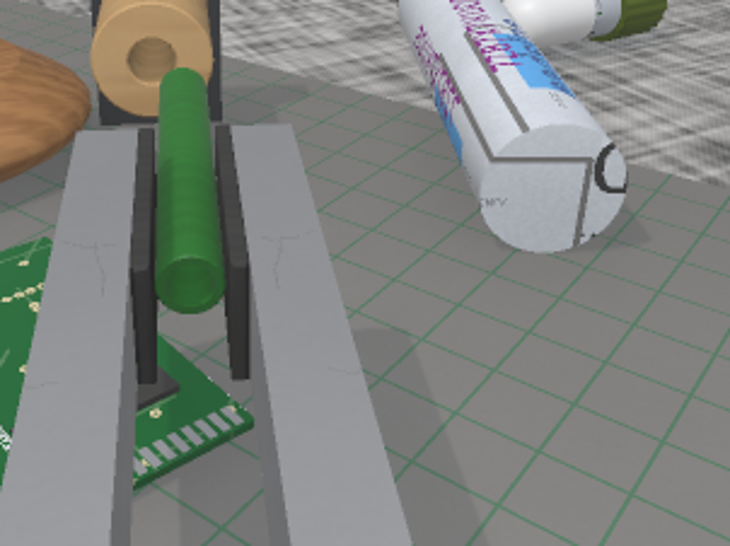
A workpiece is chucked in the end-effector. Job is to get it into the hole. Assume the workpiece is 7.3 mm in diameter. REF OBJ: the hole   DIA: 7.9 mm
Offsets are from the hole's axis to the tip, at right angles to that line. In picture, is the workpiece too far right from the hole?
Yes
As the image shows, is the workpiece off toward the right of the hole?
Yes
